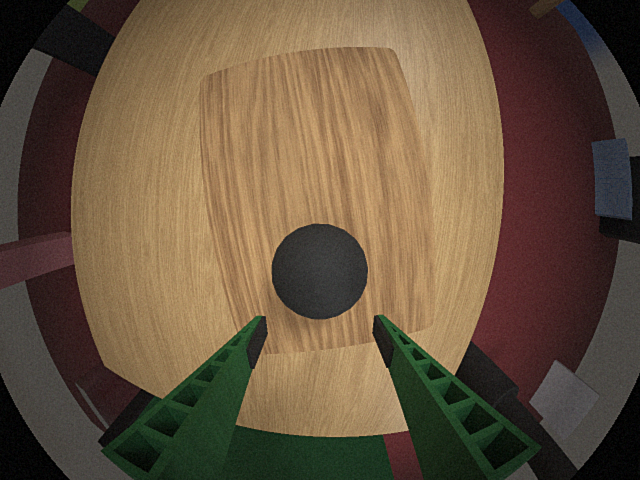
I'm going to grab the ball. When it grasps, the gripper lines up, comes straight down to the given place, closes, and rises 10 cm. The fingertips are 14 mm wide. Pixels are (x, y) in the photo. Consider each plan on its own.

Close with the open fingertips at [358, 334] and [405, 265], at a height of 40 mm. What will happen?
The fingers miss it, and close on air.

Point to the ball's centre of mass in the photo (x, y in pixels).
[319, 271]

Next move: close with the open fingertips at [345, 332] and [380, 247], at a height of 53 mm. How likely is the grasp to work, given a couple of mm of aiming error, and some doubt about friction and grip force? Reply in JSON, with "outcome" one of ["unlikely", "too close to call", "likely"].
{"outcome": "unlikely"}
